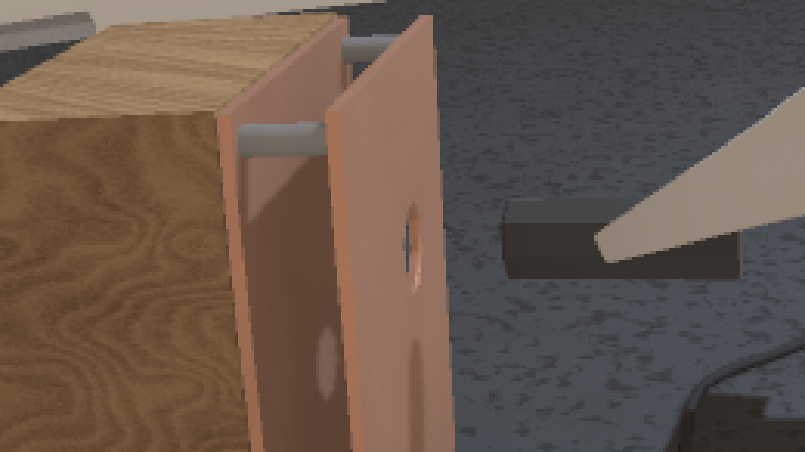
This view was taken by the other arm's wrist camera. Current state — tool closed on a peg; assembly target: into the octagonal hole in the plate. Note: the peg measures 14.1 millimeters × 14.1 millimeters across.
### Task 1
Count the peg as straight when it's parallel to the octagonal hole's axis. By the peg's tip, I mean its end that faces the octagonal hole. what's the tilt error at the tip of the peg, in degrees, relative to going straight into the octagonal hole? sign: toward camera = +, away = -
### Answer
-4.7°
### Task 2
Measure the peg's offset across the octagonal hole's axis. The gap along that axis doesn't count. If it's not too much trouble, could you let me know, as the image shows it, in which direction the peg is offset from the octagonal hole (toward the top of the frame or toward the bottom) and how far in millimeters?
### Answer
Toward the top of the frame, 2 mm
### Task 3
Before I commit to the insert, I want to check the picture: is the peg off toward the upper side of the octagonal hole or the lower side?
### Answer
It's off toward the upper side in the picture.
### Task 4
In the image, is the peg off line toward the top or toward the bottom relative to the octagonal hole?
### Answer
Toward the top
